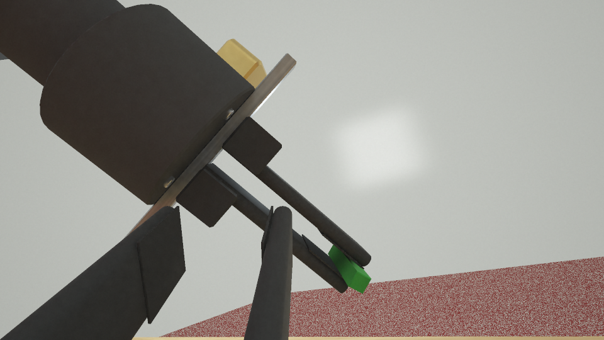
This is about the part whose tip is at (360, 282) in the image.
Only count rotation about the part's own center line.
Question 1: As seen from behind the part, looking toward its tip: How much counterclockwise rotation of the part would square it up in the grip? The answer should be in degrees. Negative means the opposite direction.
+11
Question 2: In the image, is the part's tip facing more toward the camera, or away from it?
Toward
